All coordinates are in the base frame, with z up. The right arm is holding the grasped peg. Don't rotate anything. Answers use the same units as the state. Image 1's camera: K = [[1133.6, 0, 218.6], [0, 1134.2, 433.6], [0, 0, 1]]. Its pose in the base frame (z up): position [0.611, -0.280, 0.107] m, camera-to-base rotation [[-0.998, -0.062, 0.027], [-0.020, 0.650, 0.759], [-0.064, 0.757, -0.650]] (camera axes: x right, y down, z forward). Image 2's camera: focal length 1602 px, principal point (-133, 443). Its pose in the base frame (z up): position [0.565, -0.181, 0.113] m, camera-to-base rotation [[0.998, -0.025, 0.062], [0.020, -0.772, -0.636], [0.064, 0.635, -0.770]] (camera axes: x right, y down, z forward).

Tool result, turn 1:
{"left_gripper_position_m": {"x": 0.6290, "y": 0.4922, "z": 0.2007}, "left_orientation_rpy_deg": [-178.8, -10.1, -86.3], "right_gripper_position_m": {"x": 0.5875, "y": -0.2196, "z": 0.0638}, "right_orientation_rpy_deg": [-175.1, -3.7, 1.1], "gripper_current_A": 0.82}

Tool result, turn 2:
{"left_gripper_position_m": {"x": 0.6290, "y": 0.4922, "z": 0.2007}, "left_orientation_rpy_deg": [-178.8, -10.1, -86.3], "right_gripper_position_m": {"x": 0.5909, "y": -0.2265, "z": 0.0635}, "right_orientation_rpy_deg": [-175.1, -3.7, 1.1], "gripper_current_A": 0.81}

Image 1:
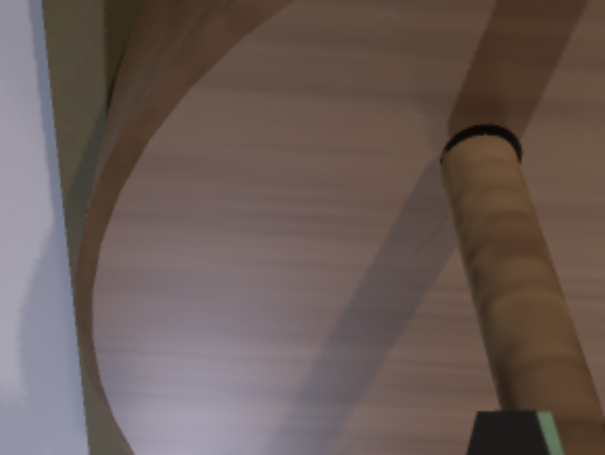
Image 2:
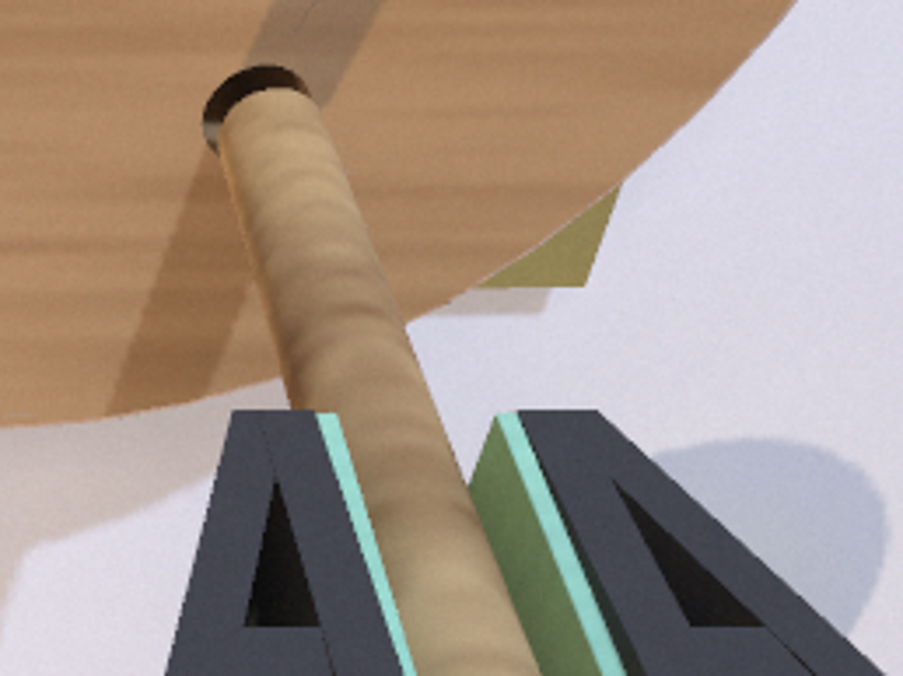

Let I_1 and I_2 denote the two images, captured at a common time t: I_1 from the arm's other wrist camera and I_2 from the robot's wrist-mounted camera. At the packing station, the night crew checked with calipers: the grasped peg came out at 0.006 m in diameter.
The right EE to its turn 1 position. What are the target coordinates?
{"x": 0.5875, "y": -0.2196, "z": 0.0638}
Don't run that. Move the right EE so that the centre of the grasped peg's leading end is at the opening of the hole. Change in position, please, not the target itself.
{"x": -0.0005, "y": 0.0004, "z": -0.0018}
